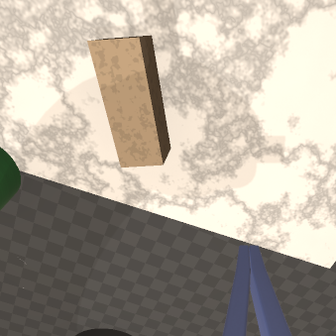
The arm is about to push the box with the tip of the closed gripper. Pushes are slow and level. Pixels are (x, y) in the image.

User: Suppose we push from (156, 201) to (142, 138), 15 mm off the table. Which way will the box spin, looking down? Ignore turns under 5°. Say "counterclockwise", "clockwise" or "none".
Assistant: none

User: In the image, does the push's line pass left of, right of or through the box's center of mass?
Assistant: Through it

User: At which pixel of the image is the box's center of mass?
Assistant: (135, 103)

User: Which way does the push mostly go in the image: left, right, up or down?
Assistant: up
